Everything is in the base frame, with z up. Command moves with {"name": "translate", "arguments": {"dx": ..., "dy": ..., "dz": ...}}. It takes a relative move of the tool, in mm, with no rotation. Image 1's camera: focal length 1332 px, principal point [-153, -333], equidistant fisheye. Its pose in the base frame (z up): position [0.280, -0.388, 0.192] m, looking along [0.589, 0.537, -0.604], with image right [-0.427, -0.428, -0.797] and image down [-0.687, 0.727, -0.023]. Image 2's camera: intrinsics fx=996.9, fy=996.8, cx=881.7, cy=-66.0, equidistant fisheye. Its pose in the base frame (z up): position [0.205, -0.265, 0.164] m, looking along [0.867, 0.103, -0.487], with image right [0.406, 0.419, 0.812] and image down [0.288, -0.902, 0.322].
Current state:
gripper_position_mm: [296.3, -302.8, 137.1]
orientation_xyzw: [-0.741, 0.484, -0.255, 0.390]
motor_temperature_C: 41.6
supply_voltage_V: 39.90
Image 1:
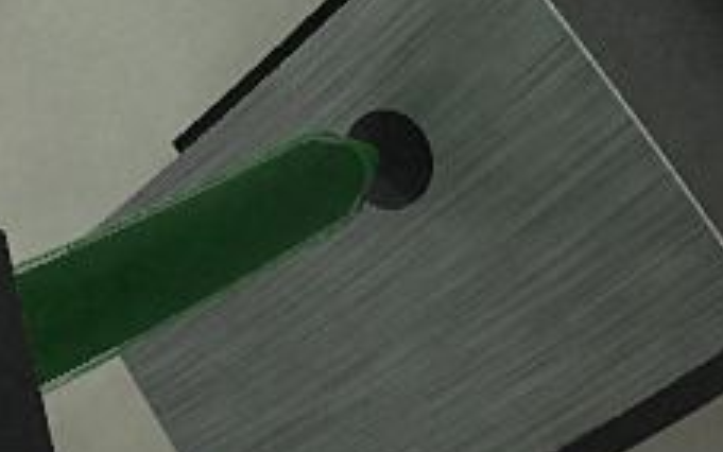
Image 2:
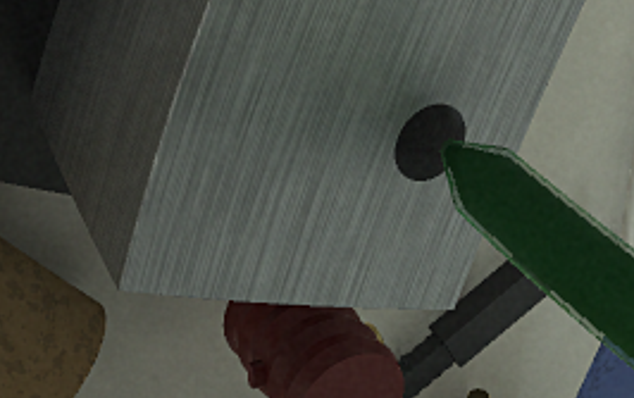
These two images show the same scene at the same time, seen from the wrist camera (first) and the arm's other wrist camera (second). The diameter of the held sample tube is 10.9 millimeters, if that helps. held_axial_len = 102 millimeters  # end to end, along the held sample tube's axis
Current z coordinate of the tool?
137.1 mm
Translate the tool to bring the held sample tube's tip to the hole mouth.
{"name": "translate", "arguments": {"dx": -1.7, "dy": -0.5, "dz": -1.9}}
